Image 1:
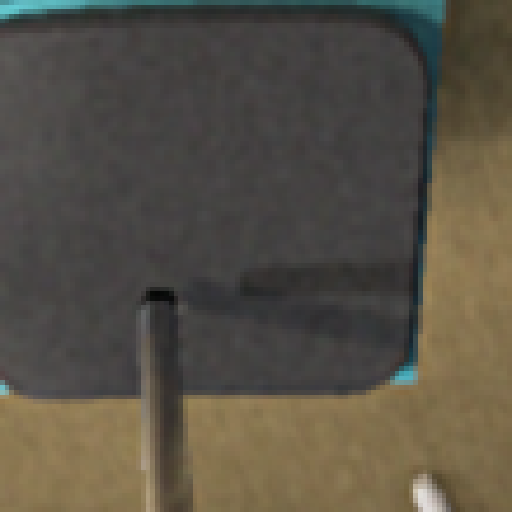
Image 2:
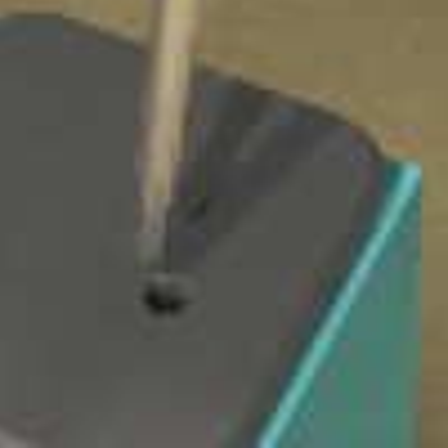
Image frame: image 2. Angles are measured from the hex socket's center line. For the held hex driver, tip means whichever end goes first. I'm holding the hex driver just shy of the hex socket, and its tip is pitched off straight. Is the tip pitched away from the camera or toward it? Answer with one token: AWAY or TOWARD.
TOWARD

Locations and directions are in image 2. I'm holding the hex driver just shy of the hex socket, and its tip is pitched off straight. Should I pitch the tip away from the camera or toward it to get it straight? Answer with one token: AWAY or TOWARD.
AWAY

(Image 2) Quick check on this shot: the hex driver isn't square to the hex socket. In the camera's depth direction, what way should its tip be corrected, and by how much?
Away from the camera, 3°

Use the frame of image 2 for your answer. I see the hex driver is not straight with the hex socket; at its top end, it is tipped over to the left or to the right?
It is tipped to the right.

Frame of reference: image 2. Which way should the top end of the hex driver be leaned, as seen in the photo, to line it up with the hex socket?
Left

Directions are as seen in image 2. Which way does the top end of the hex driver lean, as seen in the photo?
Right

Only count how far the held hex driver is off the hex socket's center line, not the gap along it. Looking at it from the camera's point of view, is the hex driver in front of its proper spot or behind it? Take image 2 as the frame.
behind

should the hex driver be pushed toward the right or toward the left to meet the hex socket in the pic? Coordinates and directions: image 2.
toward the right

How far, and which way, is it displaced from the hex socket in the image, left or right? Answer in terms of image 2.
2 mm left

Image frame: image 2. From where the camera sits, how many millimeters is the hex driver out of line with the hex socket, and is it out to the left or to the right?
2 mm, to the left
